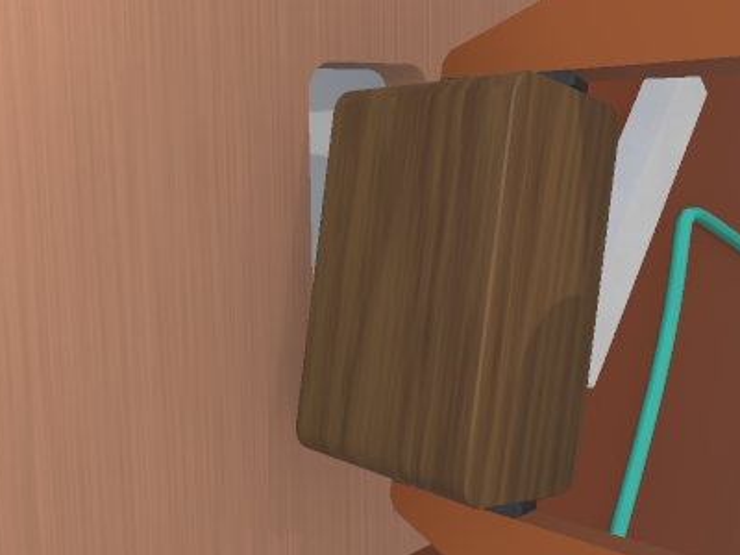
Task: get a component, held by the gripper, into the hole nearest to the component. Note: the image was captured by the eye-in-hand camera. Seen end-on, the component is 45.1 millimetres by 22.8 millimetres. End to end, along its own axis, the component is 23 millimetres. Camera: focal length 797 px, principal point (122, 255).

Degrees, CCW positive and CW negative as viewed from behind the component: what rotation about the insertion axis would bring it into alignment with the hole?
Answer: 12°
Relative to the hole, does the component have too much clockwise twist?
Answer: Yes.
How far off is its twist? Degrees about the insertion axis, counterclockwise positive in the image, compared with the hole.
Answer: -12
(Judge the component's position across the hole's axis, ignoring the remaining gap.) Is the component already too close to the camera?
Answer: Yes
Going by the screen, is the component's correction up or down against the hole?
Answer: The correction is up on the screen.
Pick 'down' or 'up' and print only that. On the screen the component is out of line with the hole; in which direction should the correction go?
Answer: up
